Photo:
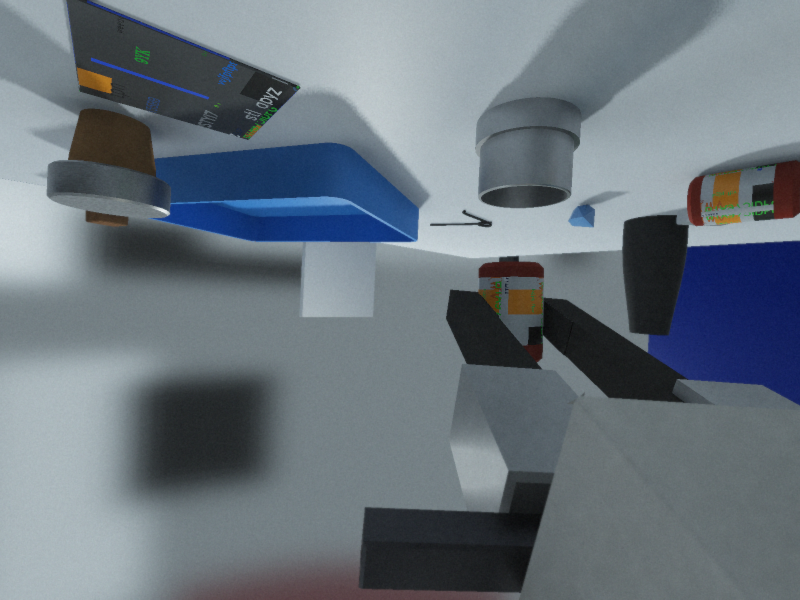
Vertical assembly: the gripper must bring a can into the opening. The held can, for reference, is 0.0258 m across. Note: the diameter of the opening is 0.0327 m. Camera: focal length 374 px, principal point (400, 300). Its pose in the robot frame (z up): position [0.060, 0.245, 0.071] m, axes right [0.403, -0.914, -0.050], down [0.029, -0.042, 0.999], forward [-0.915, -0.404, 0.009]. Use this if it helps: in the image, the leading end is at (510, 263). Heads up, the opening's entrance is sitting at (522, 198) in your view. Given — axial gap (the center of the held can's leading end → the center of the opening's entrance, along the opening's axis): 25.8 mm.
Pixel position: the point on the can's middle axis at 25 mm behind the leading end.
(509, 324)
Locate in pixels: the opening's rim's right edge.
(567, 196)
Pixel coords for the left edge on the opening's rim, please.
(481, 199)
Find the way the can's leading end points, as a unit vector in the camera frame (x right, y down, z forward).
[0.01, -1.00, -0.01]
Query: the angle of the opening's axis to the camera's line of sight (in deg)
75.1°
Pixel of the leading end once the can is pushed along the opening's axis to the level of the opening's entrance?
(513, 200)
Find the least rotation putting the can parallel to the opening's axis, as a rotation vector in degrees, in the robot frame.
[-2, -1, 0]
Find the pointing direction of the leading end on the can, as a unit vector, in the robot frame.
[-0.01, 0.04, -1.00]
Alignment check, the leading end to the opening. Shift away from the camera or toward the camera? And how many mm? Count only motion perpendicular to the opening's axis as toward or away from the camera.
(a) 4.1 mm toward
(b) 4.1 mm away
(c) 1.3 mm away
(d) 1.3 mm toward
a
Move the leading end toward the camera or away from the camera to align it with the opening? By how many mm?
toward, 4.1 mm
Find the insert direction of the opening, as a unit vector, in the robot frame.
[0.00, 0.00, -1.00]
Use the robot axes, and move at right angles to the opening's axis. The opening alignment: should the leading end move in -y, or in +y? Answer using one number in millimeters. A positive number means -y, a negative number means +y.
-0.1
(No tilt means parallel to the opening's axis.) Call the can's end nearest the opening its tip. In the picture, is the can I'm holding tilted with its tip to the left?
Yes
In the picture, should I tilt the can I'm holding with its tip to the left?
No
